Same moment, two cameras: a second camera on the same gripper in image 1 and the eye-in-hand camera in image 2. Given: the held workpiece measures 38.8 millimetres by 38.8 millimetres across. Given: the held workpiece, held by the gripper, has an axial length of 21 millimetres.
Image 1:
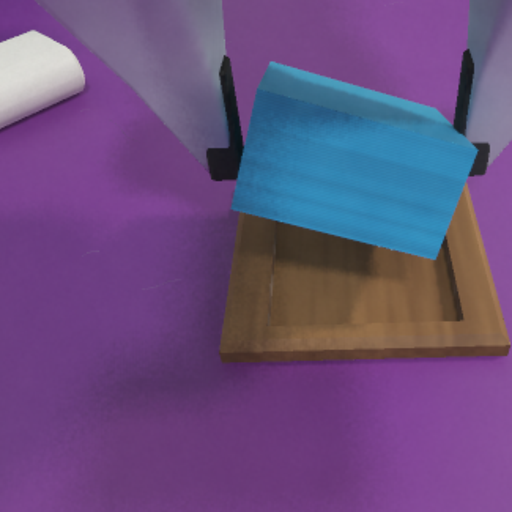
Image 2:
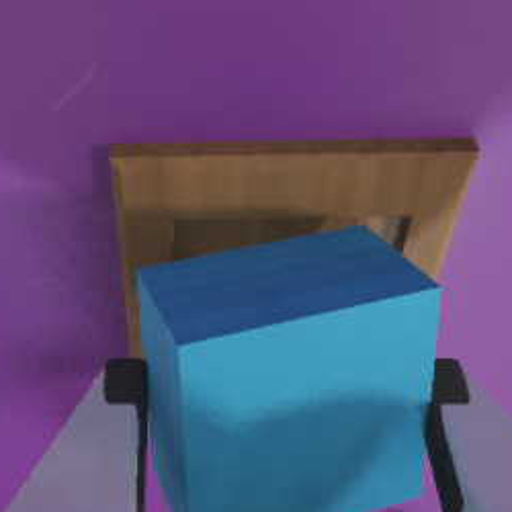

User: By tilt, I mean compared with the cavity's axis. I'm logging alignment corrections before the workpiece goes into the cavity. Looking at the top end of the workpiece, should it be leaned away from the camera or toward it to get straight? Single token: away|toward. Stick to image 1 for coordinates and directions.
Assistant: toward

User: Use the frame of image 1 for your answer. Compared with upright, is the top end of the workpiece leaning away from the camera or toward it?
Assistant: away

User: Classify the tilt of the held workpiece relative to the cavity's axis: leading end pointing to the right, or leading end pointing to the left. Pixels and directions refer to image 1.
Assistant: left

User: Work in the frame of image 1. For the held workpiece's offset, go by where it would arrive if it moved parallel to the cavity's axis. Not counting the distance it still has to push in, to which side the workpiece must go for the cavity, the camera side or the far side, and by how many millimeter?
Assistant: To the camera side, 2 mm.

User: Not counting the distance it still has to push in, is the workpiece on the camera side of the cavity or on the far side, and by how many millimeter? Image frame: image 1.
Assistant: On the far side, 2 mm.

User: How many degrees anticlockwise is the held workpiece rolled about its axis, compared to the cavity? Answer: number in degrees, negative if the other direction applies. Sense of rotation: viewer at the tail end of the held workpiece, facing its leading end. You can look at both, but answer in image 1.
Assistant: -1

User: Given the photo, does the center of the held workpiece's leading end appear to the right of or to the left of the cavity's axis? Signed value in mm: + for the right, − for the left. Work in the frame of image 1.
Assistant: -6

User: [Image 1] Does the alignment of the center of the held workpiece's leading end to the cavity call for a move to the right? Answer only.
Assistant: yes
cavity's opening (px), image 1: (360, 254)
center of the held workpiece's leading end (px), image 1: (331, 200)
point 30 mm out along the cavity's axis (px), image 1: (361, 140)
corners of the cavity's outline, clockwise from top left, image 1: (277, 201), (437, 196), (464, 320), (267, 326)
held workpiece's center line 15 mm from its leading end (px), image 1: (352, 131)
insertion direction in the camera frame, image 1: [0.04, 0.69, 0.73]
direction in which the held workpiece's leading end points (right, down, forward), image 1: [-0.27, 0.87, 0.42]
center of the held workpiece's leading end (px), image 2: (255, 347)
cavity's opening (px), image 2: (282, 293)
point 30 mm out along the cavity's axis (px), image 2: (302, 445)
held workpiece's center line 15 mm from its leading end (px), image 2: (294, 402)
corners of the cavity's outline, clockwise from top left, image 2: (171, 219), (412, 215), (374, 353), (176, 356)
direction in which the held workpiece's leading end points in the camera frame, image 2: [-0.29, -0.37, 0.88]
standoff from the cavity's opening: 14 mm
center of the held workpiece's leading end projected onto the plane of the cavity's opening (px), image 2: (250, 284)
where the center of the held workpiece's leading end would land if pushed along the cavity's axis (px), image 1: (333, 247)

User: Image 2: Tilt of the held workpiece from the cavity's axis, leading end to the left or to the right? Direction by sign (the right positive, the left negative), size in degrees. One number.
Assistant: -20

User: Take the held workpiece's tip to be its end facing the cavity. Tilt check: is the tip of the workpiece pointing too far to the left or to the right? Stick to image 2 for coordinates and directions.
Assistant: left
